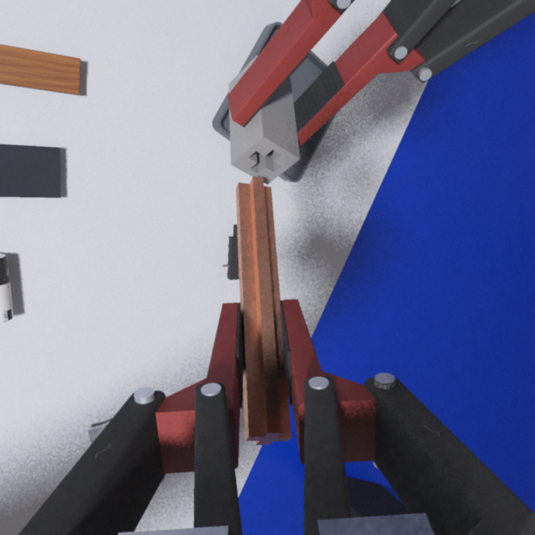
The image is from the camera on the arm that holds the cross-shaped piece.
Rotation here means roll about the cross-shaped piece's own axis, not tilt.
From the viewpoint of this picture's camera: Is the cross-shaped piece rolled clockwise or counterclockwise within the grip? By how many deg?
Clockwise, 17°
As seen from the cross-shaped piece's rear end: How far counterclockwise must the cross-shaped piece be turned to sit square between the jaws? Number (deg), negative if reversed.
17
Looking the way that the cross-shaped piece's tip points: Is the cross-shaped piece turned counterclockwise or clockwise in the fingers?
Clockwise
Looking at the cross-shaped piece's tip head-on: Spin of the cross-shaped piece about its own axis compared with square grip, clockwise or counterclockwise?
Counterclockwise
